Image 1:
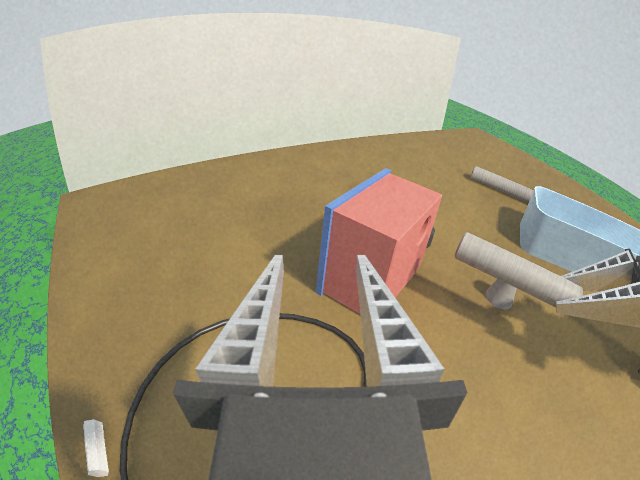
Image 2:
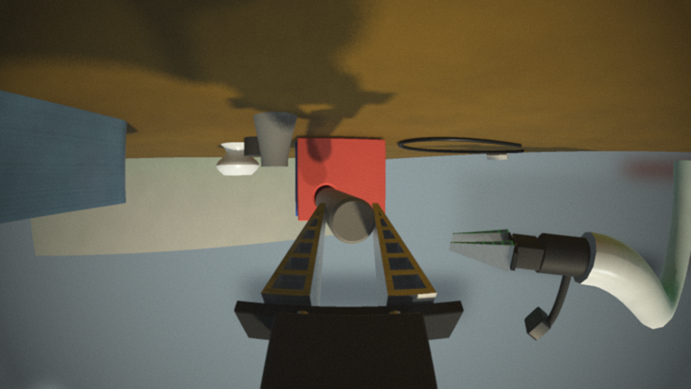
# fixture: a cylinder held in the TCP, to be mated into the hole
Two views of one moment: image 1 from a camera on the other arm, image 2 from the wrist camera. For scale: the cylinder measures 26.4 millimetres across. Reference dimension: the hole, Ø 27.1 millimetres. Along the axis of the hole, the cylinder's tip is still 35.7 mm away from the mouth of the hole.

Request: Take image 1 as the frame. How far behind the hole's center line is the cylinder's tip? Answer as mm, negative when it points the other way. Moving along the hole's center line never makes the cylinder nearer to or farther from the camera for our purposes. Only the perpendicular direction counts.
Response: 0.8
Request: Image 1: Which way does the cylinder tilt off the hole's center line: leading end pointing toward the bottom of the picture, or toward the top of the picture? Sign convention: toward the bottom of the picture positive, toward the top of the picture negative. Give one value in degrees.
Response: 0
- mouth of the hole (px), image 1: (424, 230)
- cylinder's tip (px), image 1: (459, 244)
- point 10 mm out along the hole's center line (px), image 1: (433, 235)
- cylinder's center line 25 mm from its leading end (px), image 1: (484, 256)
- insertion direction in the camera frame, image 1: [-0.80, -0.41, 0.44]
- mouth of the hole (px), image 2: (326, 197)
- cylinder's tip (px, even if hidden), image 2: (328, 201)
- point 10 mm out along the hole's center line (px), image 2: (327, 197)
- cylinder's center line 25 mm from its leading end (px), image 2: (331, 203)
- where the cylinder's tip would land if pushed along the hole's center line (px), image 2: (324, 198)
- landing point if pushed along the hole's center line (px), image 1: (425, 228)
